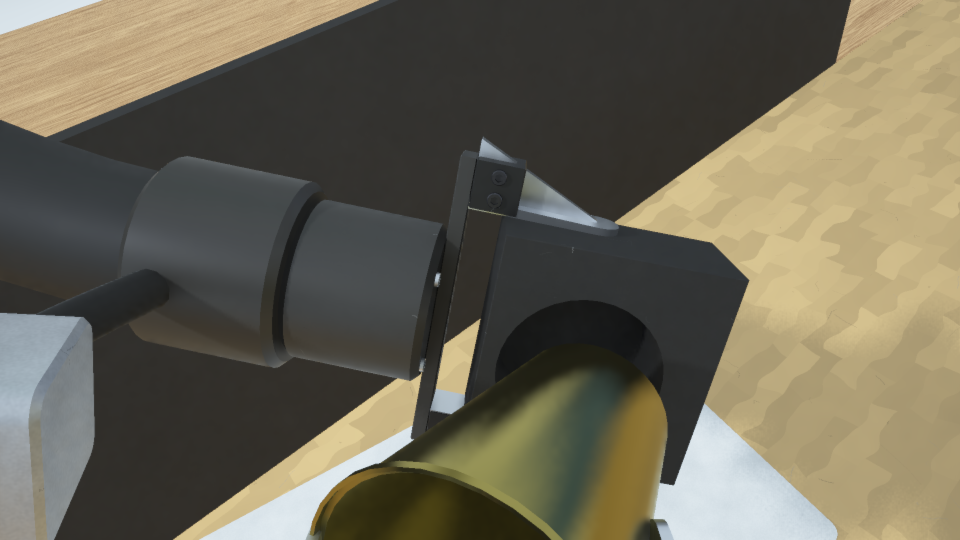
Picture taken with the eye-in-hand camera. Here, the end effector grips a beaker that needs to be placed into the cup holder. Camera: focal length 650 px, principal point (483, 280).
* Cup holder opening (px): (578, 377)
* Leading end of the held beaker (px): (587, 416)
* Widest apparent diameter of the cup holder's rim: 169 px
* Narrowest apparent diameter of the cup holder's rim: 146 px
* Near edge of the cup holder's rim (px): (561, 302)
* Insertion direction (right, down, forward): [0.02, -0.36, 0.93]
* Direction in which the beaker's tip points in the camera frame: [0.45, -0.31, 0.84]
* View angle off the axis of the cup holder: 30.5 deg
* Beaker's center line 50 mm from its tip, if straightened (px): (614, 533)
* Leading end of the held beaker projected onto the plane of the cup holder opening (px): (578, 377)
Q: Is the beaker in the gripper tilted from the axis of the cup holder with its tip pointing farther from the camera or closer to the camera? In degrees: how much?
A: Farther, 7.9 deg
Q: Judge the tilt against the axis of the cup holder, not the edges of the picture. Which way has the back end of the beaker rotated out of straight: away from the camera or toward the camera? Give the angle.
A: Toward the camera, 7.9°
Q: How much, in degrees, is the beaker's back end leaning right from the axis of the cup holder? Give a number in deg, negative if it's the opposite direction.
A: -24.4
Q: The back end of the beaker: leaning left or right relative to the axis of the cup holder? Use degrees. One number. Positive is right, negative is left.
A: -24.4
